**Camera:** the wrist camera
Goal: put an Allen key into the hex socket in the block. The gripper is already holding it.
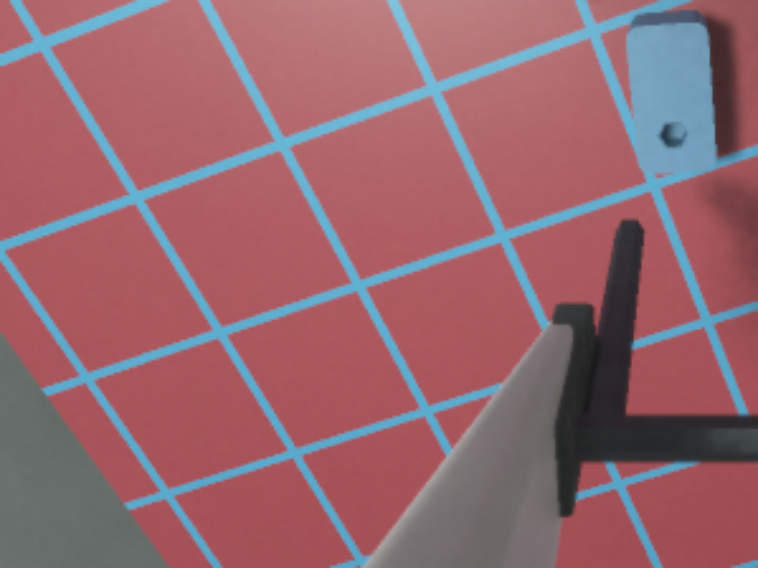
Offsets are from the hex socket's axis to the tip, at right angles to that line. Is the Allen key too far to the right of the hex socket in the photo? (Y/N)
N

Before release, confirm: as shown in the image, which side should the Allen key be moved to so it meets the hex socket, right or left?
Right

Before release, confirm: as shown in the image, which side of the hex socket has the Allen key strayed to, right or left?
Left

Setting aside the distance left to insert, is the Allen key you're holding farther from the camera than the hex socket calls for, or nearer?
Farther
